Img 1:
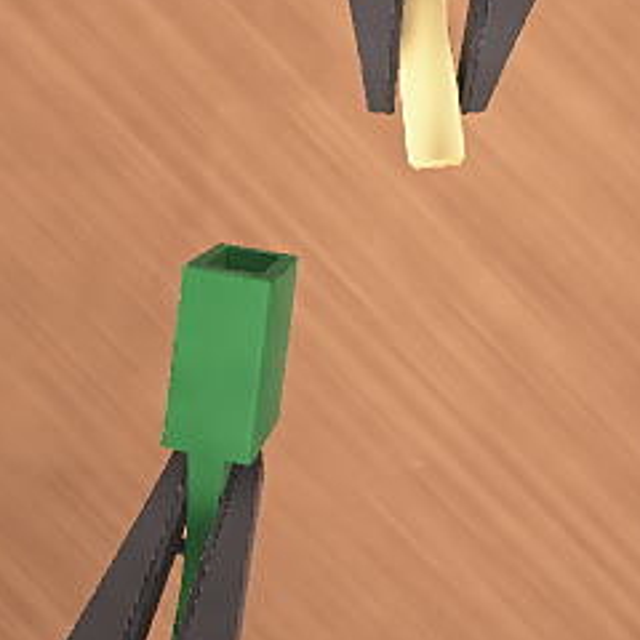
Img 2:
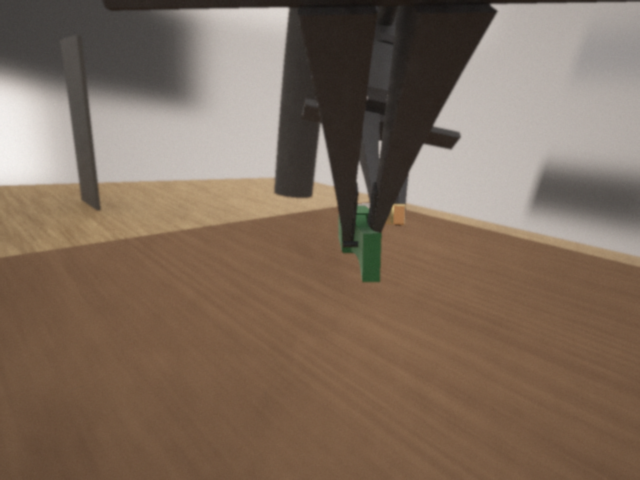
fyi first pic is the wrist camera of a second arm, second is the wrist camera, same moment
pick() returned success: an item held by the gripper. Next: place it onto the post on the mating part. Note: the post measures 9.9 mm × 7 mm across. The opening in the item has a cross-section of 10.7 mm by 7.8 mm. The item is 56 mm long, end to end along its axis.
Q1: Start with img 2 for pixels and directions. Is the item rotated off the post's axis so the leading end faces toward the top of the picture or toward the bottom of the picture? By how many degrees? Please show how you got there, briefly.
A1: Leading end at (352, 222)
50 mm back along its center line: (368, 252)
If it were straight, that would be at (411, 230)
The difference has a component of 25.2 px toward the bottom of the picture
At about 3.55 px/mm, that's 25.2 / 3.55 = 7.1 mm
Its rear end leans asin(7.1 / 50) = 8° that way, so its leading end points toward the top of the picture
=> Up, 8 deg
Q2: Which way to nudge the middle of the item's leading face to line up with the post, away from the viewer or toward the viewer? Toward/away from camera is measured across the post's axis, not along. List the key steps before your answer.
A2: Img 2: leading end at (352, 222), post at (399, 214)
Img 1: leading end at (244, 260), post at (437, 166)
Let g be the gap along the axis, d the offset away from img 2's camera, and s the offset downward in img 2
s ≈ 5.2 mm
In img 2 it looks -19.5 mm out along the axis: 0.46 g + 0.89 d - 0.03 s = -19.5
In img 1 it looks 9.9 mm out along the axis: 1.0 g + 0.02 s = 9.9
Solving: g = 9.8 mm, d = -26.8 mm
=> Away
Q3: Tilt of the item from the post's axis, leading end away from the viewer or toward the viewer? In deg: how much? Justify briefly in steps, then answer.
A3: Leading end at (352, 222)
50 mm back along its center line: (368, 252)
If it were straight, that would be at (411, 230)
The difference has a component of 37.3 px toward the viewer
At about 3.27 px/mm, that's 37.3 / 3.27 = 11.4 mm
Its rear end leans asin(11.4 / 50) = 13° that way, so its leading end points away from the viewer
=> Away, 13 deg
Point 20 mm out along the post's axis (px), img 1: (456, 328)
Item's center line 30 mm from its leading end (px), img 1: (217, 480)
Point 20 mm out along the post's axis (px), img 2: (421, 215)
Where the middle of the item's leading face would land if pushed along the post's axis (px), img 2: (345, 221)
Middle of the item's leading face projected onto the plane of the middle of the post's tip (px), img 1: (238, 186)
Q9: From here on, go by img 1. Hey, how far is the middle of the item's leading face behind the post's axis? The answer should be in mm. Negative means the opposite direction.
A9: 7.5
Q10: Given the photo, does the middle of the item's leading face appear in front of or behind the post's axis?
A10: Behind
